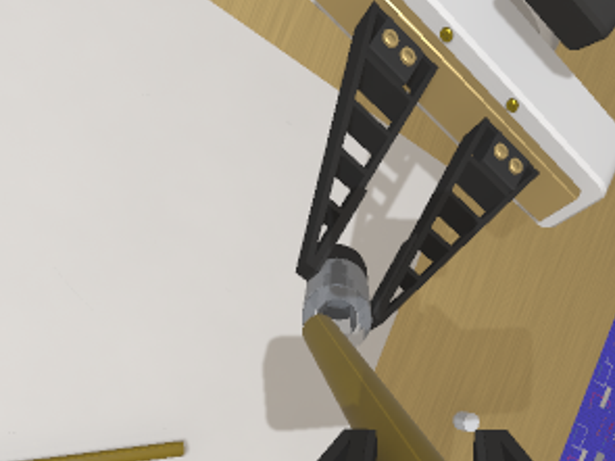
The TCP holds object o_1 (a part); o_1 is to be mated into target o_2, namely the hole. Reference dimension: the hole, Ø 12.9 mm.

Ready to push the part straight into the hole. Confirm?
No. Swing the part's tail end 9 deg left and 9 deg to the far side, pivoting on its tip. Shift the part 4.9 mm right. Then guide it straight in.
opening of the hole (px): (337, 319)
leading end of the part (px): (320, 332)
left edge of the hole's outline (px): (316, 317)
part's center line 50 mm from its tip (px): (349, 376)
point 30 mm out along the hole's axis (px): (336, 356)
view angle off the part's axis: 14 deg
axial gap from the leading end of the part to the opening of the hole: 13.1 mm
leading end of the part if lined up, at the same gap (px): (336, 334)
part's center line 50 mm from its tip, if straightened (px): (313, 407)
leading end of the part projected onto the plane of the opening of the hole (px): (321, 317)
